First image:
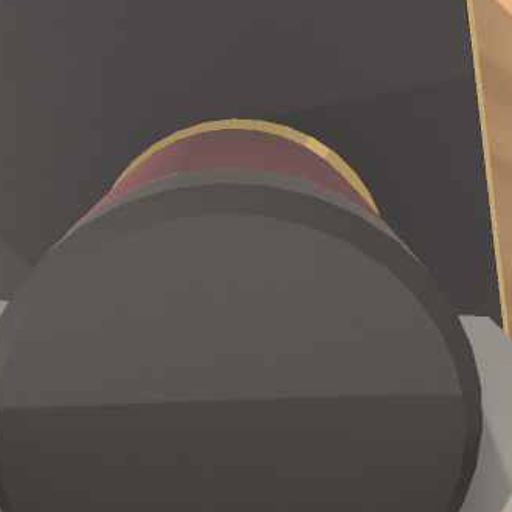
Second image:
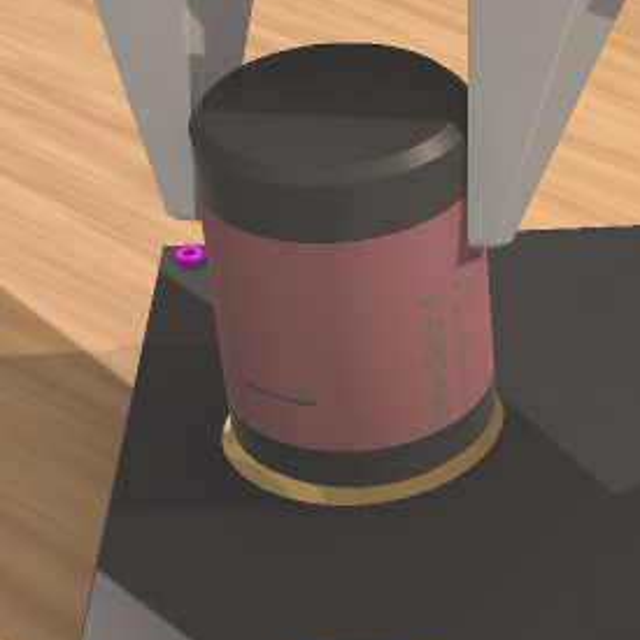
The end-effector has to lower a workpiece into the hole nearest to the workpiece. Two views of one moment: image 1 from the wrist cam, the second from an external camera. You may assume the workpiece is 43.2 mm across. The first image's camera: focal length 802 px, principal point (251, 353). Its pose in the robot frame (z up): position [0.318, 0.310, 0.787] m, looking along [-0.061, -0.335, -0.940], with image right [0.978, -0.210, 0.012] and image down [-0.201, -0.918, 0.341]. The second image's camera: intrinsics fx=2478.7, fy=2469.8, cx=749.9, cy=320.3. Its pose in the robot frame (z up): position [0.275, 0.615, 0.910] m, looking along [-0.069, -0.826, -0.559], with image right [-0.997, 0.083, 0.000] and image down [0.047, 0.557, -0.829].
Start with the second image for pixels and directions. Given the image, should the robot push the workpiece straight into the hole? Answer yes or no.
Yes. It's lined up and straight, so push it straight in.
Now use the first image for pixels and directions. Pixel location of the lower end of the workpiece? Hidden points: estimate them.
(235, 274)
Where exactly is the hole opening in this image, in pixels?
(239, 275)
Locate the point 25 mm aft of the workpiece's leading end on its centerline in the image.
(234, 324)
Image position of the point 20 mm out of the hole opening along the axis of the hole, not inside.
(239, 313)
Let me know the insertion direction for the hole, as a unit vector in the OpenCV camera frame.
[-0.01, -0.34, 0.94]
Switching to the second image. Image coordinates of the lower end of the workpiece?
(365, 415)
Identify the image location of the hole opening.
(363, 418)
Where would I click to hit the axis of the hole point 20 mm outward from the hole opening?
(352, 318)
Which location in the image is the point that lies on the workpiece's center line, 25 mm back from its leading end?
(351, 289)
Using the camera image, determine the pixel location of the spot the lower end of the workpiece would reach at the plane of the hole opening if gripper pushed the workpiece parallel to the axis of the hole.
(365, 420)
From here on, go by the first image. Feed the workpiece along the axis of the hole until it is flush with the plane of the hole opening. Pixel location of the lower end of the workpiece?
(235, 272)
